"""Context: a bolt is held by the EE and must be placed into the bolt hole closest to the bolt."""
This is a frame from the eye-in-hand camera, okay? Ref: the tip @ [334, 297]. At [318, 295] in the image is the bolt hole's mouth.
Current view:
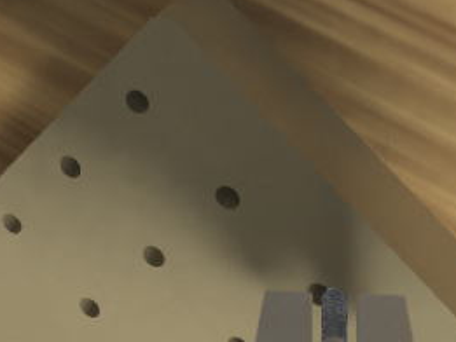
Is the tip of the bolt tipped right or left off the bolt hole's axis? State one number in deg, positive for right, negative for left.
-15
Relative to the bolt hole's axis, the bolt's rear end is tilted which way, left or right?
right
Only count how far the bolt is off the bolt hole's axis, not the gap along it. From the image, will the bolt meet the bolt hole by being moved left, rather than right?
Yes
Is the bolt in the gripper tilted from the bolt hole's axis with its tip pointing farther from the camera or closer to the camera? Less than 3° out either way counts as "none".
farther
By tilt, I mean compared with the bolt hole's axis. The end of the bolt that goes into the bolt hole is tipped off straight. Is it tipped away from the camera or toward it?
away
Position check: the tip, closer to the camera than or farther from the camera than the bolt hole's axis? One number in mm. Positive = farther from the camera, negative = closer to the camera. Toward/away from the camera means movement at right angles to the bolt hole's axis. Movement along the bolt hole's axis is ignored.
-4.5
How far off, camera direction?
4.5 mm too close to the camera.
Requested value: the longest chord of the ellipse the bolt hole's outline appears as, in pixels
28
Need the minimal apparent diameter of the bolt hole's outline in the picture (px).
20
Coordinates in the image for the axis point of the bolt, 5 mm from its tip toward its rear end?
[334, 321]
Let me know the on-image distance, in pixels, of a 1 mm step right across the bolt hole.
6.3
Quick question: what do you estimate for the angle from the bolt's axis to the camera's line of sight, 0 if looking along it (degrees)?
41
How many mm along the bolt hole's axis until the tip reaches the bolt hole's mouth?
3.4 mm
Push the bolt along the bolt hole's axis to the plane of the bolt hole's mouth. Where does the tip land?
[340, 282]
